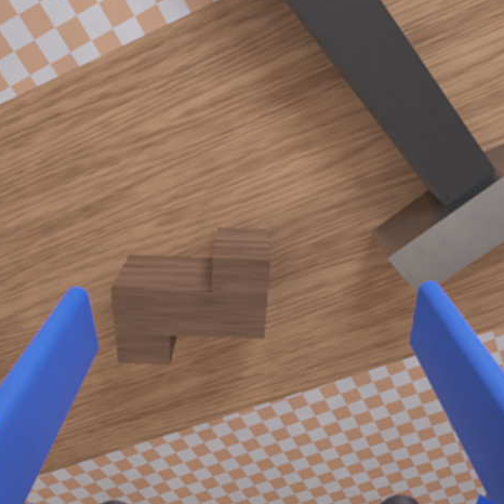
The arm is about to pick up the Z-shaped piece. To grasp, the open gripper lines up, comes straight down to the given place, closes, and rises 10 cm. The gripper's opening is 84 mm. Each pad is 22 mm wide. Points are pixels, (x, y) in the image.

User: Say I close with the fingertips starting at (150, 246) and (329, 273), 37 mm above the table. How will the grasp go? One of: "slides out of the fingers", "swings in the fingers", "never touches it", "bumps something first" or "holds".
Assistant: never touches it
